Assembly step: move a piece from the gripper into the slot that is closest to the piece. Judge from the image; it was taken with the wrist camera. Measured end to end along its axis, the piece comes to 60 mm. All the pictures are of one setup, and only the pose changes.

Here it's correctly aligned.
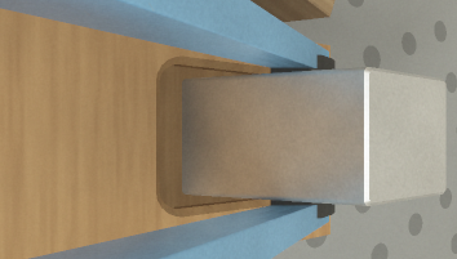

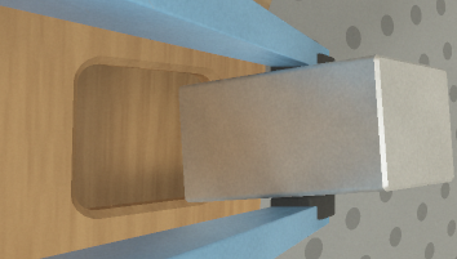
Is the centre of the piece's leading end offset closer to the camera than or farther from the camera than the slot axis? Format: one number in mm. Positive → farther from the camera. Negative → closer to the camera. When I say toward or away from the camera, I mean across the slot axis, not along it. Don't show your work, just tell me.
7.1
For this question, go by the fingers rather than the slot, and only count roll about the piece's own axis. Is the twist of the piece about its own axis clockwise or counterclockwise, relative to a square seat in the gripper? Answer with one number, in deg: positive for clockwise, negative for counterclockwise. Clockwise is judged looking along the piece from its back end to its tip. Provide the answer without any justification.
0
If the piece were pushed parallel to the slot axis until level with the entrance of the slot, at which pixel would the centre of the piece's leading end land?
(181, 139)

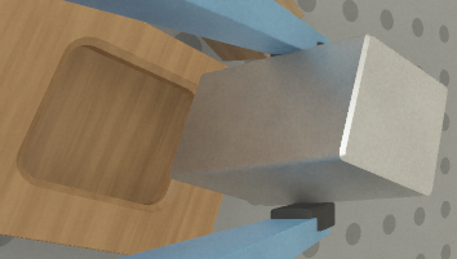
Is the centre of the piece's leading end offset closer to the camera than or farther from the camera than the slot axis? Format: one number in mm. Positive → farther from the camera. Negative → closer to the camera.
12.0
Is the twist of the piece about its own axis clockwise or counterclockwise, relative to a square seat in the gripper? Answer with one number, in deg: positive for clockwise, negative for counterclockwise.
21
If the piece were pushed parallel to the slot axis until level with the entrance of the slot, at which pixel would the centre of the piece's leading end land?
(169, 141)

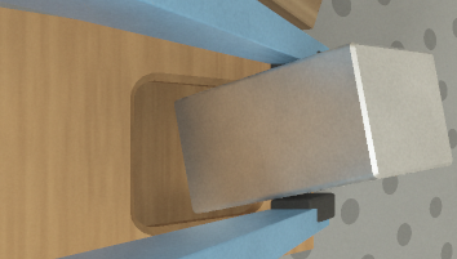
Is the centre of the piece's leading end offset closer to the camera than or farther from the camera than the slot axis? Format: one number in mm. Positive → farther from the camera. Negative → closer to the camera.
4.0
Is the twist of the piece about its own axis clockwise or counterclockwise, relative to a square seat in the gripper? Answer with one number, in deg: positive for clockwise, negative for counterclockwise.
-3
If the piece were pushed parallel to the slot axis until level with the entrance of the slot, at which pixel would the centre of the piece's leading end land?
(225, 152)

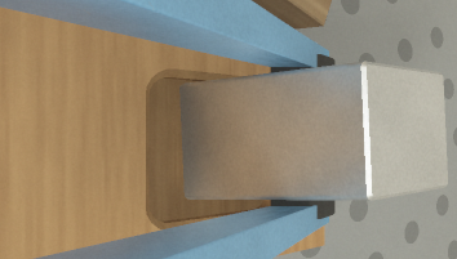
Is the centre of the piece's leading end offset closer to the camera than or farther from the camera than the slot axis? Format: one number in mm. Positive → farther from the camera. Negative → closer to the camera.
2.1
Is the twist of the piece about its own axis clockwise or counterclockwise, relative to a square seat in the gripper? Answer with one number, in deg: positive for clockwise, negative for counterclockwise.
-1
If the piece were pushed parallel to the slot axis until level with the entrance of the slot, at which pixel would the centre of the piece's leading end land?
(231, 140)

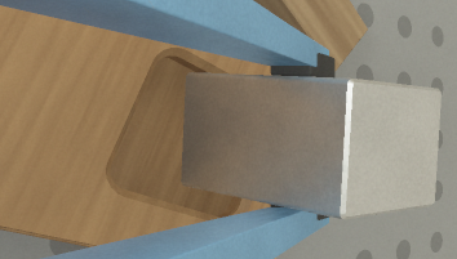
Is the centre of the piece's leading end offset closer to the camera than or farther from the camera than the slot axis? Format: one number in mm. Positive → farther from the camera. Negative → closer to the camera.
4.8
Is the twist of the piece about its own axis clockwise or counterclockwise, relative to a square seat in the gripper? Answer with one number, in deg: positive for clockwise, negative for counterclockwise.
0
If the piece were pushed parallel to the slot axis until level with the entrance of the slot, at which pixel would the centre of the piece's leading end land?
(221, 130)

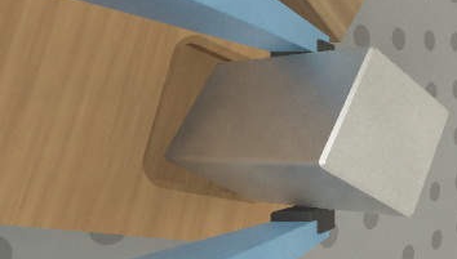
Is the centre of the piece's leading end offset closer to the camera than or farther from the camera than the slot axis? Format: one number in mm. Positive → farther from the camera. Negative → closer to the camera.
0.7
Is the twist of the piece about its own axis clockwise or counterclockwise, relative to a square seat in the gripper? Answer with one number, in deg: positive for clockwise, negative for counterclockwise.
28
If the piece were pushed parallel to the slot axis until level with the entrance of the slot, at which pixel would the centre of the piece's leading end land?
(230, 134)

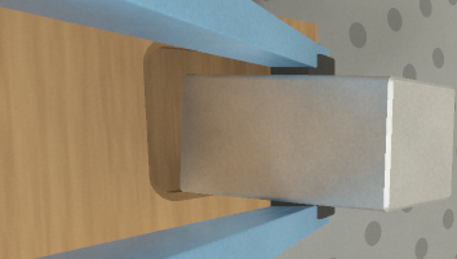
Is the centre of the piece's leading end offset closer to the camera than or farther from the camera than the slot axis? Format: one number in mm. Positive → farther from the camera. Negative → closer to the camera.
0.4
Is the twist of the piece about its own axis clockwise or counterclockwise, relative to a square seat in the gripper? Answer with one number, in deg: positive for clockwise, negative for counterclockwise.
0
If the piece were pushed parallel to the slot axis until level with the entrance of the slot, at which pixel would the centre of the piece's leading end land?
(225, 133)
